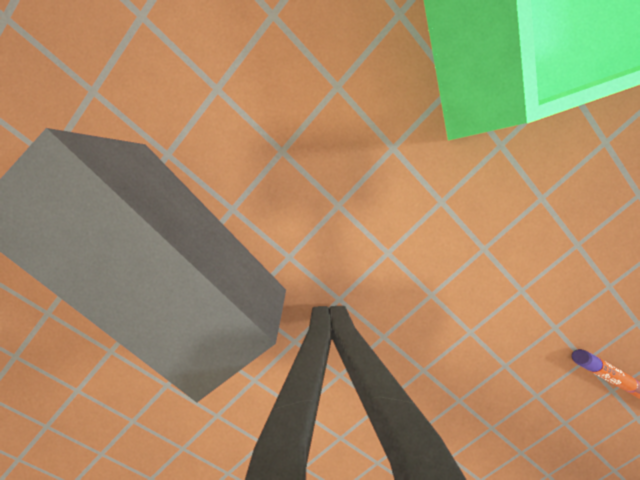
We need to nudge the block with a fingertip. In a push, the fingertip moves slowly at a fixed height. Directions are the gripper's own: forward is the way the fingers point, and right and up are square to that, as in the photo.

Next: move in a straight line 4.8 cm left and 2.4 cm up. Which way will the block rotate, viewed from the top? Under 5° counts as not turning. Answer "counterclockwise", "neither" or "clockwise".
neither

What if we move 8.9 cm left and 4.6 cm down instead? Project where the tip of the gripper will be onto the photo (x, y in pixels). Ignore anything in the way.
(186, 382)

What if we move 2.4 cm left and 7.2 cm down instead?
(292, 410)

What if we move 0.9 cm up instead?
(329, 298)

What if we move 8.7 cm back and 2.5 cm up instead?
(361, 441)

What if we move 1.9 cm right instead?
(361, 312)
